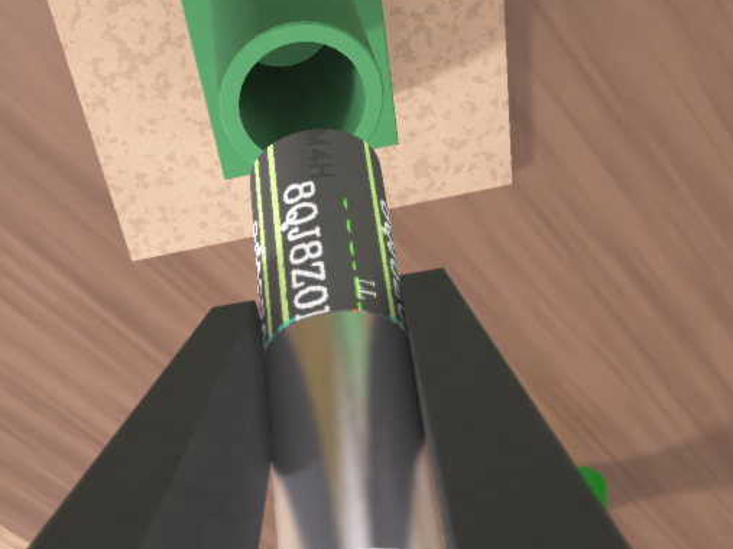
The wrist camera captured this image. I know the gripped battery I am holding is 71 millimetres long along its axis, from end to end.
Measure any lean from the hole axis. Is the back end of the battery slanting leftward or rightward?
It slants leftward.
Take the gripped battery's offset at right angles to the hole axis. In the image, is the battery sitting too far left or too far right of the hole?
Left
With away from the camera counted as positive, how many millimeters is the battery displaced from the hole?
-1 mm
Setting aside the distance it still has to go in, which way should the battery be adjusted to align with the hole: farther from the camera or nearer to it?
Farther
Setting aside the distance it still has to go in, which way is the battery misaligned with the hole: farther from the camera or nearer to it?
Nearer
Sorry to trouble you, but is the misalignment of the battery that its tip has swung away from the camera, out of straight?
No
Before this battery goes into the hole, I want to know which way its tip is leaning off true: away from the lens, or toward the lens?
Toward the lens
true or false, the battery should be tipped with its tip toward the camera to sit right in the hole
false
